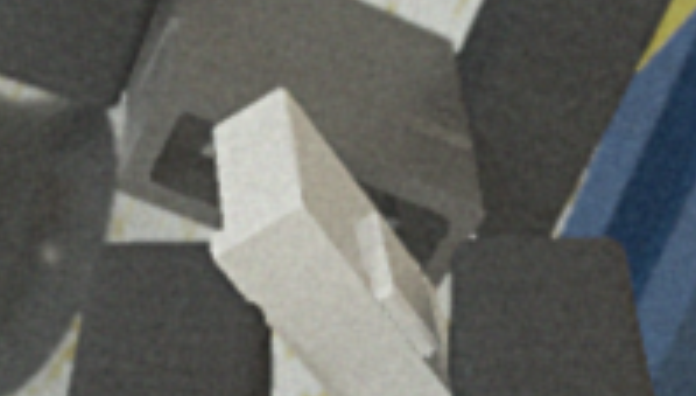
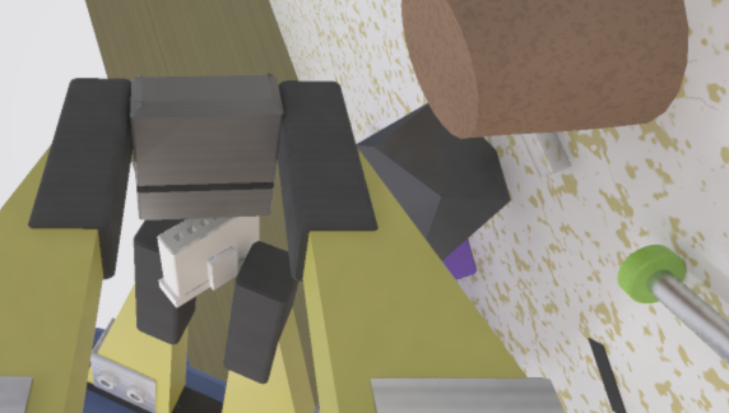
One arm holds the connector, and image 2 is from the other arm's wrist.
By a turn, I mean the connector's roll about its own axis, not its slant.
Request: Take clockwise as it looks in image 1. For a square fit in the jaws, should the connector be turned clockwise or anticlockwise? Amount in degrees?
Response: Clockwise, 31°

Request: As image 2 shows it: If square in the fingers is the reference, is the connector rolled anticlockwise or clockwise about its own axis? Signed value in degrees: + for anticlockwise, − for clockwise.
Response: -31

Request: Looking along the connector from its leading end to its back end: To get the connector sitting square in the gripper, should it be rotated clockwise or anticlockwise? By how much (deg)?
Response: Anticlockwise, 31°
